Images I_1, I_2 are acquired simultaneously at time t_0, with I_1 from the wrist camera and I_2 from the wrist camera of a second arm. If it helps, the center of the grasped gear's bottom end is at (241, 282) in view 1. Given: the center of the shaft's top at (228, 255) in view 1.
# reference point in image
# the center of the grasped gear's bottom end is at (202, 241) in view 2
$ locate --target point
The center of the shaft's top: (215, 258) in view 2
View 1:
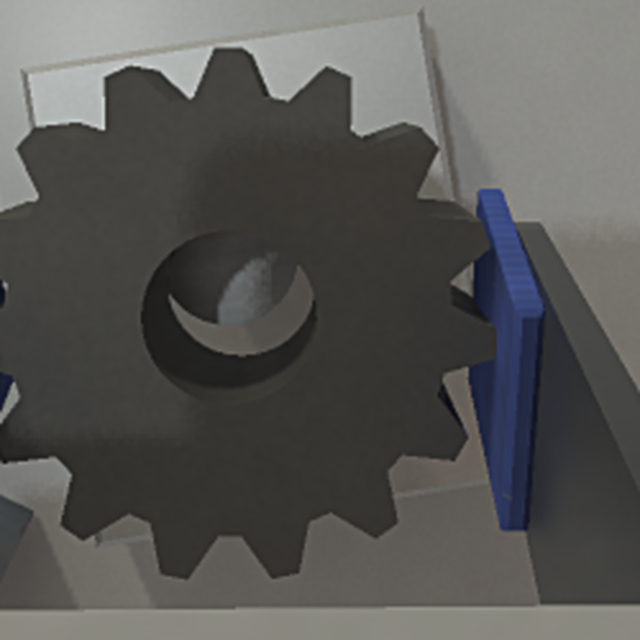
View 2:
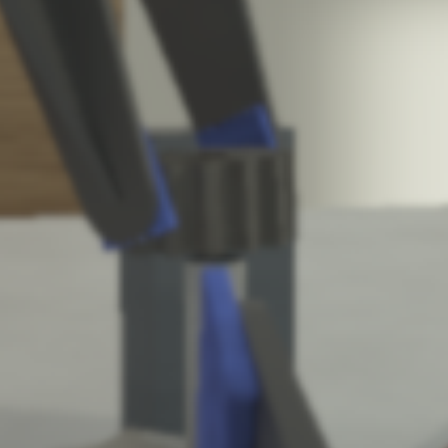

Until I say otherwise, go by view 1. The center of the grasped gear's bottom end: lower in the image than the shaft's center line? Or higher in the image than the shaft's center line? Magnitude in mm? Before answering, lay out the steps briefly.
Leading end at (241, 282), shaft at (228, 255)
Gap along the axis ≈ 3.6 mm
Pushed straight on, it lands at (244, 278)
Its miss has a component of 23.1 px down in the image
Scale that way ≈ 11.33 px/mm
Offset = 23.1 / 11.33 = 2.0 mm
So: Lower, 2.0 mm
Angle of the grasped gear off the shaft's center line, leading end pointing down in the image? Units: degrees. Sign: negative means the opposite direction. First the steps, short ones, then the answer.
Leading end at (241, 282)
10 mm back along its center line: (235, 301)
If it were straight, that would be at (235, 294)
The difference has a component of 7.0 px down in the image
At about 12.9 px/mm, that's 7.0 / 12.9 = 0.5 mm
Its tail end leans asin(0.5 / 10) = 3° that way, so its leading end points up in the image
So: -3
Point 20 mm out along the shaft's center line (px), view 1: (210, 274)
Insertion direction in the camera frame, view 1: [-0.02, 0.01, 1.00]
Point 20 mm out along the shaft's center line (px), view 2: (214, 160)
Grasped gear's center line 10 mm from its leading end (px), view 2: (200, 192)
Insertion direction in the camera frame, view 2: [0.02, 0.99, 0.17]
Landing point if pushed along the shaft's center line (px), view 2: (202, 258)
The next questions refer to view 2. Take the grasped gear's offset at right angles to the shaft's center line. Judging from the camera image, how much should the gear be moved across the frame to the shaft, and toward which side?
2.5 mm toward the right
